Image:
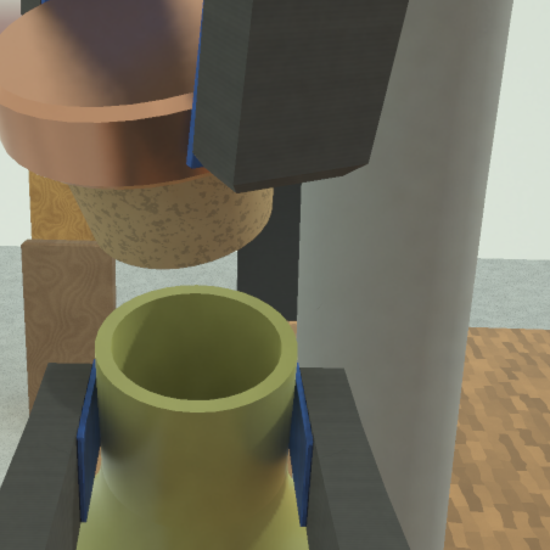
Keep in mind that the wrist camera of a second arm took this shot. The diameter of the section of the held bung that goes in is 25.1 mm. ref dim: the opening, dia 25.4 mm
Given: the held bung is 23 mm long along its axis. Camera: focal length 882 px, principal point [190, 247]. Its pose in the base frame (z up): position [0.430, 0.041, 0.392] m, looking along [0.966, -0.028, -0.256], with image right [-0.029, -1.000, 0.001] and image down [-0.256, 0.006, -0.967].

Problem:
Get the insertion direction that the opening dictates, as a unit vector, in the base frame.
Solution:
[0.30, 0.00, -0.95]
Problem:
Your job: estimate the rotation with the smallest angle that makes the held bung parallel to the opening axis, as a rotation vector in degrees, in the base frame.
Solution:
[9, 5, 3]
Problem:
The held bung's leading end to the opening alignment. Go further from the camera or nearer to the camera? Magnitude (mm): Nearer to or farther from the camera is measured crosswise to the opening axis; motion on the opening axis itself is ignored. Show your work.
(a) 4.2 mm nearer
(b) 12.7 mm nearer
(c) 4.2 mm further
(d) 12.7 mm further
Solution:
Leading end at [181, 212], opening at [196, 342]
Gap along the axis ≈ 29.7 mm
Pushed straight in, it lands at [180, 400]
Its miss has a component of 58.2 px nearer to the camera
Scale that way ≈ 4.57 px/mm
Offset = 58.2 / 4.57 = 12.7 mm
Answer: d
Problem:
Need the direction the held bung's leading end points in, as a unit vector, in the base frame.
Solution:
[0.37, -0.16, -0.91]
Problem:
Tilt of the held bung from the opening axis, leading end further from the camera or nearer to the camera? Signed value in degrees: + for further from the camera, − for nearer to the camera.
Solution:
5
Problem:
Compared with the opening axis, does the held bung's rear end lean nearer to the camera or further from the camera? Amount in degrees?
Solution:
5° nearer
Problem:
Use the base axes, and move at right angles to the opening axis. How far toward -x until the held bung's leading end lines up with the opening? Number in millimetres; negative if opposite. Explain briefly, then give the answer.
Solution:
Move to the right ≈ 2.1 mm, along [-0.03, -1.00, -0.01]
Move further from the camera ≈ 12.7 mm, along [0.95, -0.03, 0.30]
x: 2.1 × -0.03 + 12.7 × 0.95 = 12.0 mm
Answer: -12.0
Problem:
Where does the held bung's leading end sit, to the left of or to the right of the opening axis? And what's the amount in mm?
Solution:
2.1 mm left
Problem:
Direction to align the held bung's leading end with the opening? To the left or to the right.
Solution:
Right
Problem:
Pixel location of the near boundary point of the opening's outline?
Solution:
[196, 400]
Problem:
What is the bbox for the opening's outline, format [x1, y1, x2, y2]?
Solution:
[111, 293, 281, 400]
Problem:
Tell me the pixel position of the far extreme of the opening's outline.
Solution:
[196, 293]
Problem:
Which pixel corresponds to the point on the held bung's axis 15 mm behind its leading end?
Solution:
[160, 99]
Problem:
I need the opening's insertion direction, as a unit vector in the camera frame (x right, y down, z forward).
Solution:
[-0.01, 0.85, 0.53]
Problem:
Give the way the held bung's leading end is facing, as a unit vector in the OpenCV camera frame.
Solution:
[0.15, 0.79, 0.60]
